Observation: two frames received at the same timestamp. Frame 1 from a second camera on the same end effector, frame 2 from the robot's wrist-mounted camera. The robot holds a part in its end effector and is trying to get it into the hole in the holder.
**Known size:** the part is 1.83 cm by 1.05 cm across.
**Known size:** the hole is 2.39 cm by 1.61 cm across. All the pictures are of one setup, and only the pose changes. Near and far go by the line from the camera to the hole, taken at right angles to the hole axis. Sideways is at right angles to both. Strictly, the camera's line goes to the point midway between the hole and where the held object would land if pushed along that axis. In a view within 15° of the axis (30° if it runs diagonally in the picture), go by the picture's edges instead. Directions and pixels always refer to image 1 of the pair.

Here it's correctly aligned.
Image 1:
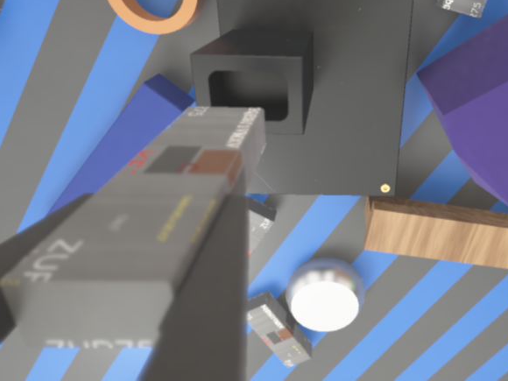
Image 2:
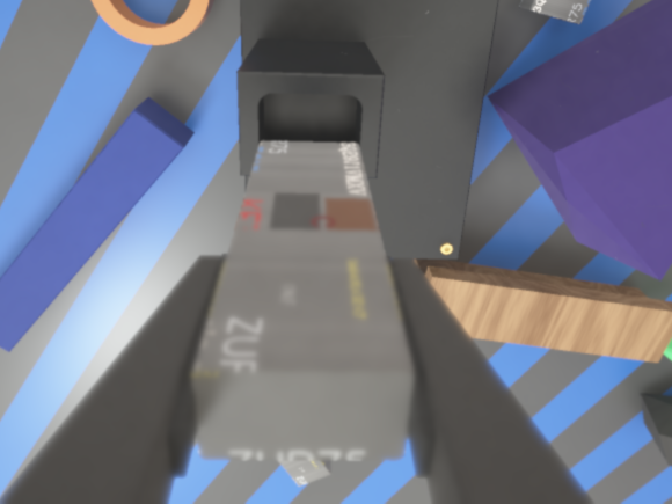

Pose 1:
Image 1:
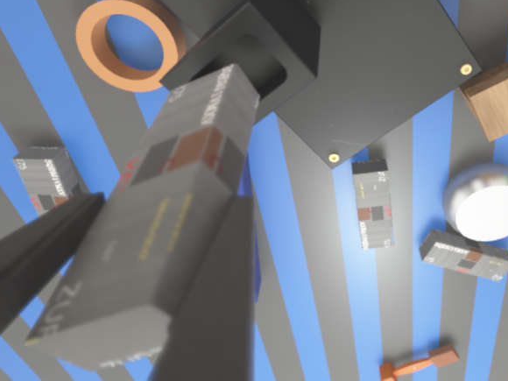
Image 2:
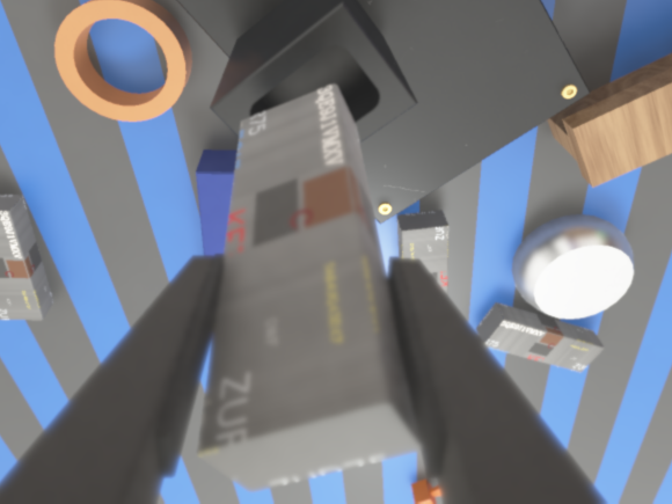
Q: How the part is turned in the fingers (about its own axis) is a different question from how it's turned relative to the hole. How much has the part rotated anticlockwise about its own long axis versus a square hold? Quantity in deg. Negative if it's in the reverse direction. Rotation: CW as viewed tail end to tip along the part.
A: 25

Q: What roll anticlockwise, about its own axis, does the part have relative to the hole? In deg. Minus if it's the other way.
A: -15

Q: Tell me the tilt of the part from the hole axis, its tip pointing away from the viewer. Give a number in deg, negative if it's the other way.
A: -6
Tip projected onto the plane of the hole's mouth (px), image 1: [226, 77]

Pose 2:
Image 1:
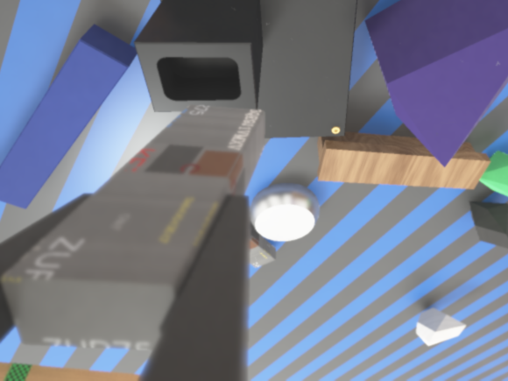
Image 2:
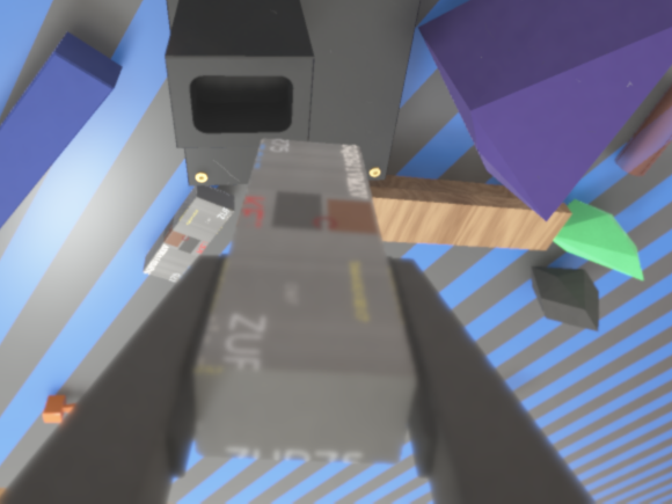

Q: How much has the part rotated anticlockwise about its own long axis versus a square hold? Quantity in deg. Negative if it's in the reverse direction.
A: -3

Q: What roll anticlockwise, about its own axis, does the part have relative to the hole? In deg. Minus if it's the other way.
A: -2

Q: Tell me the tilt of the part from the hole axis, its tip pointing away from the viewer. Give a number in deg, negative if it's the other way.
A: 13
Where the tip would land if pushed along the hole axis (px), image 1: [238, 64]

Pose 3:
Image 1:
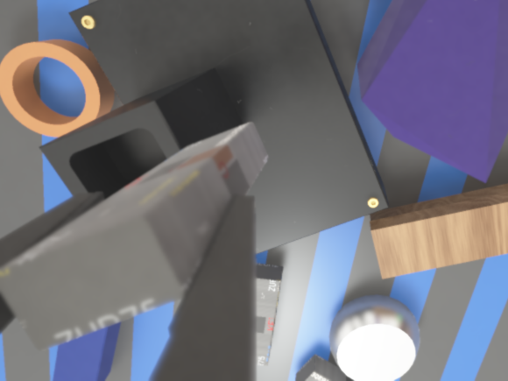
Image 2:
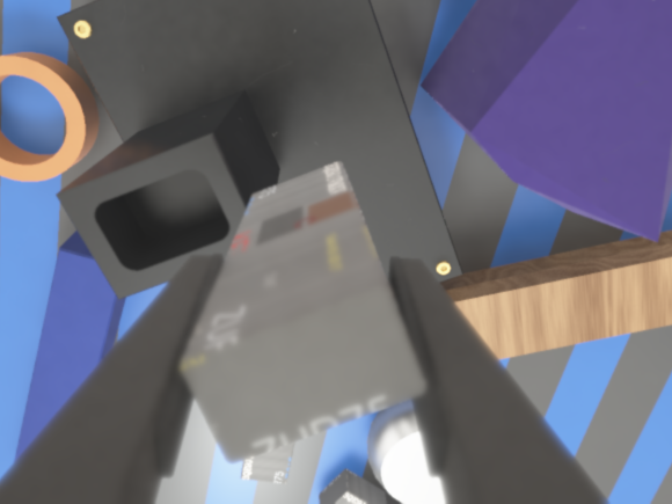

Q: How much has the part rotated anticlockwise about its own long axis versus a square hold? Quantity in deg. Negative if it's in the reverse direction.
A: 23

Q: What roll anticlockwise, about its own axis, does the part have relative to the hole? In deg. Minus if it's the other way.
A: 0

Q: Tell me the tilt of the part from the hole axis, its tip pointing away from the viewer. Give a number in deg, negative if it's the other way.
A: 5
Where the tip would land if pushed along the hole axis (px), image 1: [229, 149]

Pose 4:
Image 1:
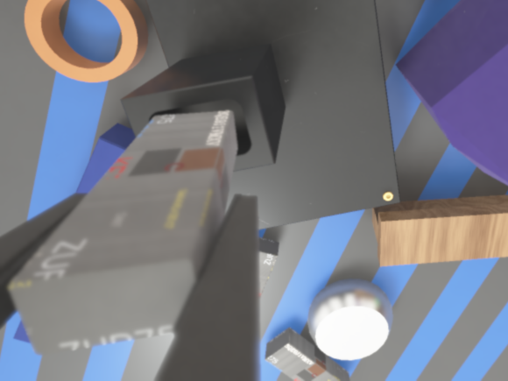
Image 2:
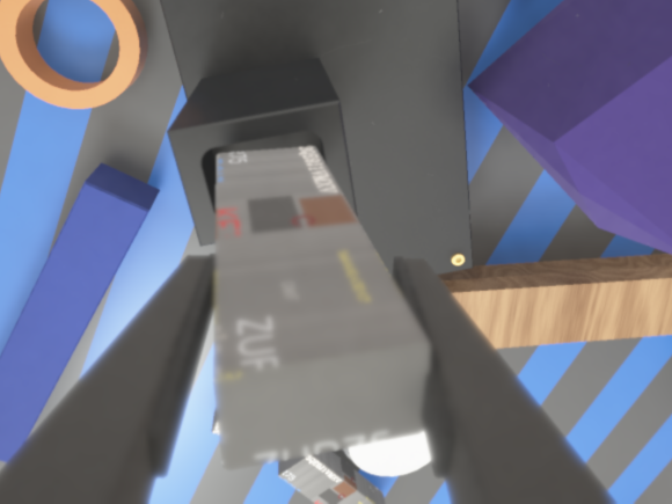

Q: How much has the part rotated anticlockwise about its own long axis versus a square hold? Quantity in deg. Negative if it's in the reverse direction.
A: 3

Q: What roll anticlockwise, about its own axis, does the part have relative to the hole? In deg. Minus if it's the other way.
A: -9

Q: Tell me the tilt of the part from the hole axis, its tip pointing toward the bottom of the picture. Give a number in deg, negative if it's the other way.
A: 1
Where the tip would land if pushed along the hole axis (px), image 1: [202, 126]

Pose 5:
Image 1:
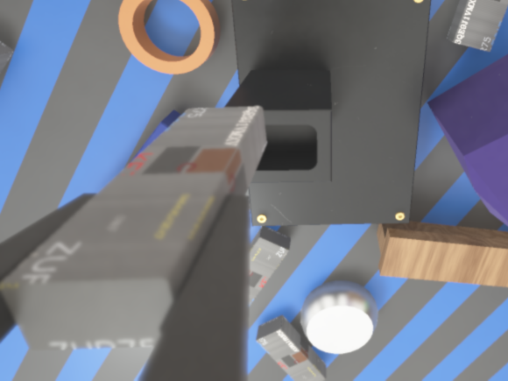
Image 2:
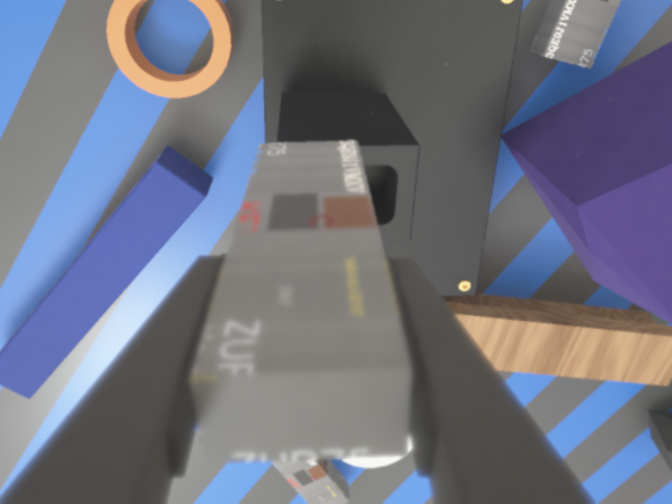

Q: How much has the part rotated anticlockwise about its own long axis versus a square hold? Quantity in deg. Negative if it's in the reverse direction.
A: 3

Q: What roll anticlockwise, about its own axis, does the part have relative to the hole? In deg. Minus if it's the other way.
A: 2
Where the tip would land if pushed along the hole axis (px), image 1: [244, 100]
